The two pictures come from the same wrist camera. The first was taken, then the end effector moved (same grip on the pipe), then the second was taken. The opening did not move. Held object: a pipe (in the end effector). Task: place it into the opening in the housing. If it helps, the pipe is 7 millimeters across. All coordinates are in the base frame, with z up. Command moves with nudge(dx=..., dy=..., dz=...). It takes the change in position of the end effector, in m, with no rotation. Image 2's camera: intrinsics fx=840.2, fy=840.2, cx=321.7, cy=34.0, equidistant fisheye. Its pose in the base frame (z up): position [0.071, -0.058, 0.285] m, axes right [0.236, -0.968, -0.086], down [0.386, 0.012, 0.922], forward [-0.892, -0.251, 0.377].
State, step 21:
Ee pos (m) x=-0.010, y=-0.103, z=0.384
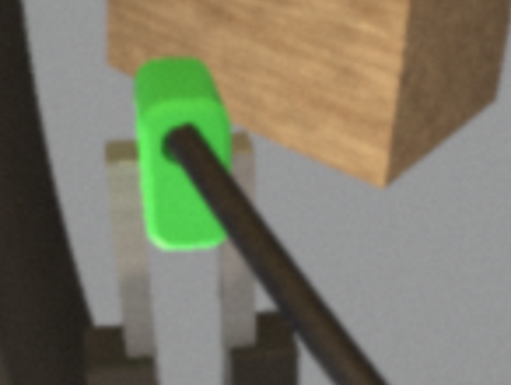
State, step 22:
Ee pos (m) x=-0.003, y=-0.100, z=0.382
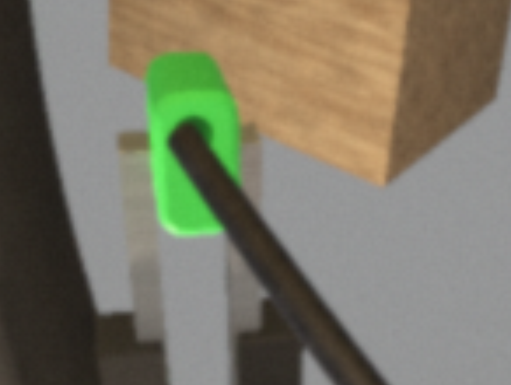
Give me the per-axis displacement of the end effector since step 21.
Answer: x=0.007, y=0.003, z=-0.002
